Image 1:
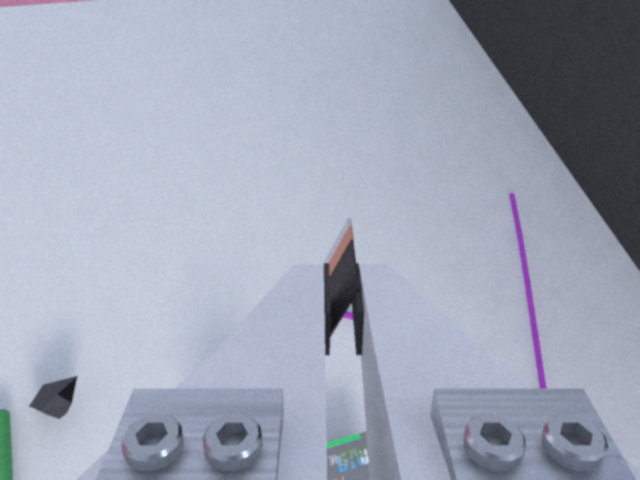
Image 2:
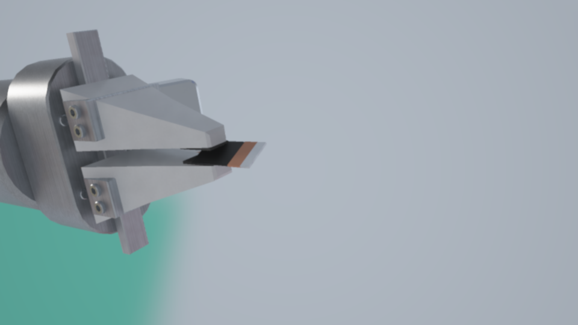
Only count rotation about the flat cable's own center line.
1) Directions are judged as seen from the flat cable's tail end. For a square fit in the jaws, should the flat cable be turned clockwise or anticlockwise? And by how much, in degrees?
anticlockwise, 25 deg
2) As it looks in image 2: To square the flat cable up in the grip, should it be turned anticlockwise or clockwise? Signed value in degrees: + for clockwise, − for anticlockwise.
25
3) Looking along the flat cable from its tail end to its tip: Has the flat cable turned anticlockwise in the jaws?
no
